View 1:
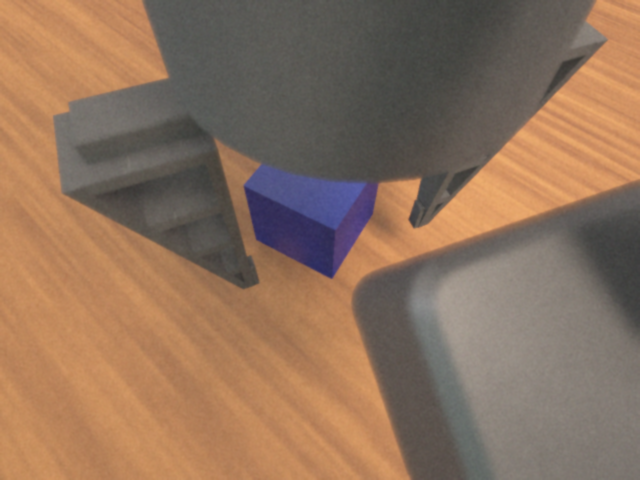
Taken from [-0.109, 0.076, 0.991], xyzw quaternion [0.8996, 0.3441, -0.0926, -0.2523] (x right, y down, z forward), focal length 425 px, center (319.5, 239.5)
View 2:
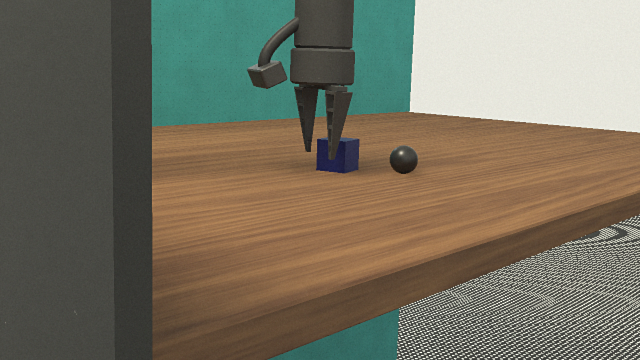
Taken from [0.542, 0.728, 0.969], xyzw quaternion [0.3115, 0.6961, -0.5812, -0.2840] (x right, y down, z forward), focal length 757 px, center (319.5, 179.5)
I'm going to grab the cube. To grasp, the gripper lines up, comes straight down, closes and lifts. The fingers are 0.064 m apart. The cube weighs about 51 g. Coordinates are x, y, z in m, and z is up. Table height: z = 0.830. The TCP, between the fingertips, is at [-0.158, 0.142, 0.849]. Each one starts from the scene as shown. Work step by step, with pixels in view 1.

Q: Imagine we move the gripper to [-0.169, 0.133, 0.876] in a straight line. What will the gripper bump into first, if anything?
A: Path of the gripper's tip: [337, 250] to [298, 208]
Height above the table: 0.019 m to 0.046 m
Nothing is in the way.
Answer: Nothing

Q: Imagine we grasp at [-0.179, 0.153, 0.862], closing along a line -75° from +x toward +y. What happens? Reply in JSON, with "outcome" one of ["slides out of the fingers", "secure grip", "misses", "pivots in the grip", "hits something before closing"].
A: Open fingertips: [274, 245] and [351, 129]
Their height above the table: 0.032 m
Way in: clear.
The fingers overlap it by 0.006 m from their tips.
Width at the pads: 0.038 m
Once gripped, the pads press on it head-on.
Weight: about 51 g
Center of mass: [315, 201], 0.001 m horizontally from the middle of where it's gripped
The pads can hold that.
Answer: {"outcome": "secure grip"}

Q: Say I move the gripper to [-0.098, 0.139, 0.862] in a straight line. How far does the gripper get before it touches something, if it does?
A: Path of the gripper's tip: [337, 250] to [481, 346]
Height above the table: 0.019 m to 0.032 m
Nothing is in the way.
Answer: All the way

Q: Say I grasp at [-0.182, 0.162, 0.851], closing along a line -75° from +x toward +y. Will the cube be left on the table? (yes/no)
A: Open fingertips: [287, 241] and [356, 134]
Their height above the table: 0.021 m
Way in: clear.
The fingers overlap it by 0.018 m from their tips.
Width at the pads: 0.038 m
Once gripped, the pads press on it head-on.
Weight: about 51 g
Center of mass: [315, 201], 0.000 m horizontally from the middle of where it's gripped
The pads can hold that.
Answer: no

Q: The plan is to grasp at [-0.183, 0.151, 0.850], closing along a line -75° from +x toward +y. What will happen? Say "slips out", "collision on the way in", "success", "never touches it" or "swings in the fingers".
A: Open fingertips: [267, 260] and [340, 148]
Their height above the table: 0.020 m
Way in: clear.
The fingers overlap it by 0.019 m from their tips.
Width at the pads: 0.038 m
Once gripped, the pads press on it head-on.
Weight: about 51 g
Center of mass: [315, 201], 0.003 m horizontally from the middle of where it's gripped
The pads can hold that.
Answer: success

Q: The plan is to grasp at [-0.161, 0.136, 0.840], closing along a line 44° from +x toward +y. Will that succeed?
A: Open fingertips: [242, 268] and [401, 262]
Their height above the table: 0.010 m
Way in: clear.
The fingers overlap it by 0.028 m from their tips.
They meet a corner or a slope.
That's too steep for friction to hold.
Answer: No
